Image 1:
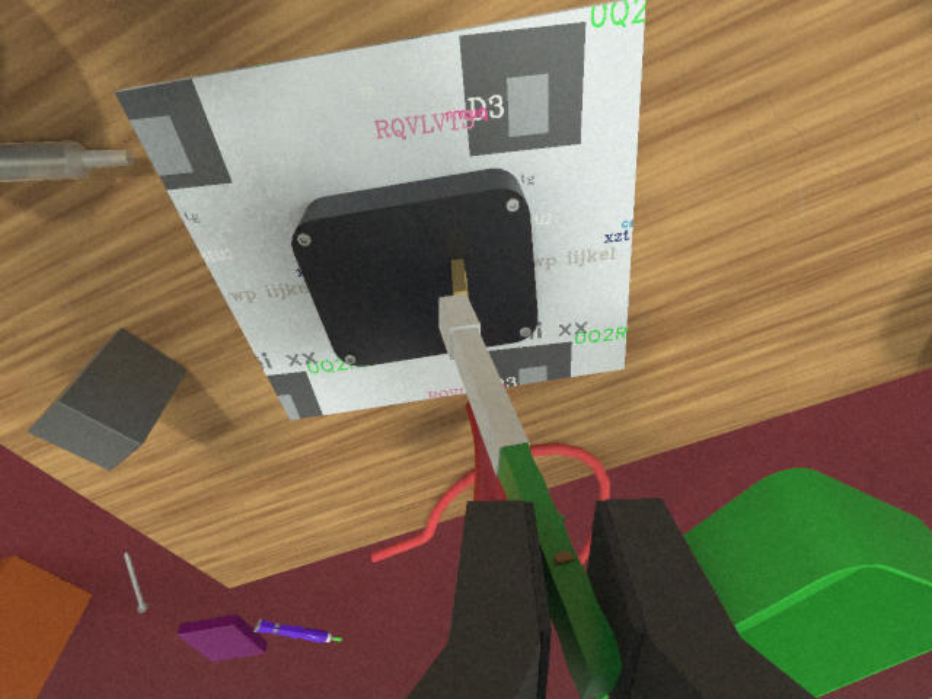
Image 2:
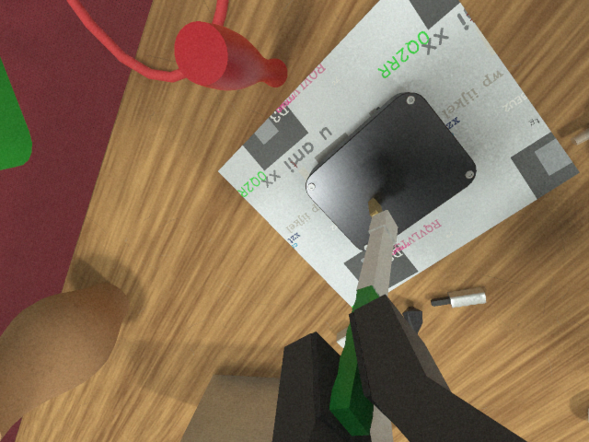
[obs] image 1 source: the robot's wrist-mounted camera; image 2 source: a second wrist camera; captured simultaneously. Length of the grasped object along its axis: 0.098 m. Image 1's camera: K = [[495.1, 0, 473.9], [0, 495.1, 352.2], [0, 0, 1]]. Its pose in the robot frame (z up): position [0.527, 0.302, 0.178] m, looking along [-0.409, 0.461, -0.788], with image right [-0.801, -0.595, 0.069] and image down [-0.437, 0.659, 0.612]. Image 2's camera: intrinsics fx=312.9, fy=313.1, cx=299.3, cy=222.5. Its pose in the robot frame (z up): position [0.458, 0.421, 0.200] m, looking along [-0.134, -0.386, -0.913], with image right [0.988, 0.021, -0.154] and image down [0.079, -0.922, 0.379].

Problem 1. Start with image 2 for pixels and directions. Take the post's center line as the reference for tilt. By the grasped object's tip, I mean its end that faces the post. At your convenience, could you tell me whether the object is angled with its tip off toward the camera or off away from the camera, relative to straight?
Toward
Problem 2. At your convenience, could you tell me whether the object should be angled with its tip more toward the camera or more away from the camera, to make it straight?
Away
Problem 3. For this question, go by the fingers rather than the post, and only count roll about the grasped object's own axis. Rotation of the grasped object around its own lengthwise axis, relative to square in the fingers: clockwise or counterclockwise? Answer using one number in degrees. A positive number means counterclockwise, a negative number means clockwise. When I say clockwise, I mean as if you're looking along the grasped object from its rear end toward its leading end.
-3.5
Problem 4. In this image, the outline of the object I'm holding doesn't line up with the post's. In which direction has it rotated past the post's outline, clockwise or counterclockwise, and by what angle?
Clockwise, 10.4°.
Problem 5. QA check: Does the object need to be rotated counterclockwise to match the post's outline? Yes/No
Yes
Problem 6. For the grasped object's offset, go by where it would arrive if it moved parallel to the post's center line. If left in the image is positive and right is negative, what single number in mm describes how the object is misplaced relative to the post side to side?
-3.2 mm
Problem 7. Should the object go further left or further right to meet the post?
left
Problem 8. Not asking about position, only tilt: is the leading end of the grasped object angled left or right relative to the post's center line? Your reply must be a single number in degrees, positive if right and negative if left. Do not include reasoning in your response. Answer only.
10.4
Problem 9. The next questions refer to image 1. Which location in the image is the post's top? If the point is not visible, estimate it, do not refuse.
[461, 302]
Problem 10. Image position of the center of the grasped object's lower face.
[452, 311]
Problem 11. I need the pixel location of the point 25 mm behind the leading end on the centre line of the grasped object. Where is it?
[474, 364]
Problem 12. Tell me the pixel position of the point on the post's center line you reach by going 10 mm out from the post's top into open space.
[463, 320]
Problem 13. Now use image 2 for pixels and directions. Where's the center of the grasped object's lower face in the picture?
[385, 221]
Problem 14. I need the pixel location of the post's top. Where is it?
[377, 217]
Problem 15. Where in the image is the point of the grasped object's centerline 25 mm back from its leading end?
[380, 248]
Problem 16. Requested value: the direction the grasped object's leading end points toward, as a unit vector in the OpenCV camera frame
[0.31, -0.45, 0.84]
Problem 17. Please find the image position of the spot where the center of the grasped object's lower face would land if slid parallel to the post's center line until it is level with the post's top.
[383, 216]
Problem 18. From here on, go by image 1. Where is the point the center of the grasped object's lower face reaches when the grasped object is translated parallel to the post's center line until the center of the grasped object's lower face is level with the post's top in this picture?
[451, 299]
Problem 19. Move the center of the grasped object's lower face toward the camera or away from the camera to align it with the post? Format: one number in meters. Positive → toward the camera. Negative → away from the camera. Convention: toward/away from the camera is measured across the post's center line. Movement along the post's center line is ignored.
-0.0013
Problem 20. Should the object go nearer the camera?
No
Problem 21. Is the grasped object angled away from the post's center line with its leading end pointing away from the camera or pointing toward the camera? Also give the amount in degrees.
1.3° toward
